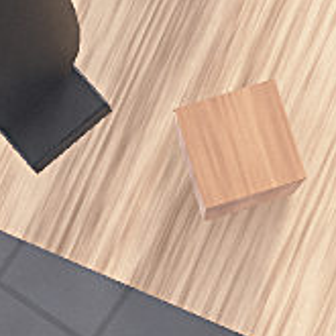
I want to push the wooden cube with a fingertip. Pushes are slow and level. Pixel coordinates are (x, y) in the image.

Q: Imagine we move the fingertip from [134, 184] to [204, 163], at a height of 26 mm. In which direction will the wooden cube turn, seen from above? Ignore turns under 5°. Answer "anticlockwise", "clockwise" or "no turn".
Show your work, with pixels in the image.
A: In the image, it goes mostly right.
The center of mass is at [237, 154].
The push's line passes through the center of mass.
Pushing right, through the center of mass, slides it with almost no turn.
Answer: no turn
